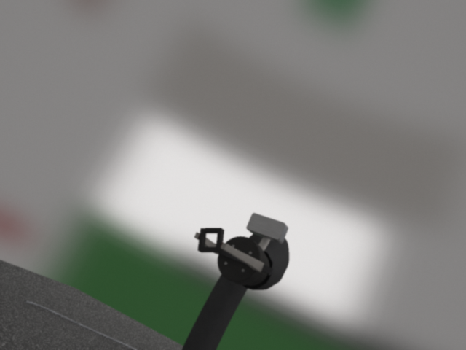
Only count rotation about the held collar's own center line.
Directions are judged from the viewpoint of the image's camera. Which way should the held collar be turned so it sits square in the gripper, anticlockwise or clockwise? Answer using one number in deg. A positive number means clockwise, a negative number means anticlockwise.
19
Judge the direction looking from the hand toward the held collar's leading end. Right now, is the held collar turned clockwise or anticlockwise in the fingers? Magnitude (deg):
19° clockwise
